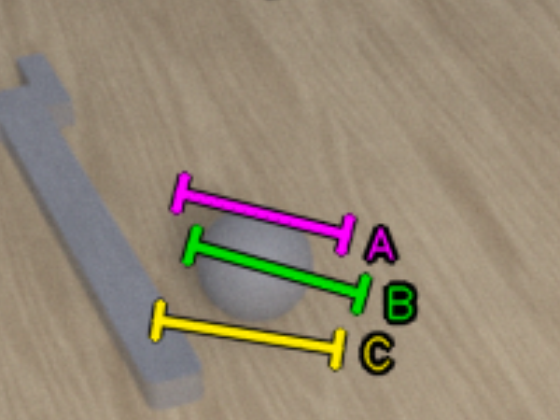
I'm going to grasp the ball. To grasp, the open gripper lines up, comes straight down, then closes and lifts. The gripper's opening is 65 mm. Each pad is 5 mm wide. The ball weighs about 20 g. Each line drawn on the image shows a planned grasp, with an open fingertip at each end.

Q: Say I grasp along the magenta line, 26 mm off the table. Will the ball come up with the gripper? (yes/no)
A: no
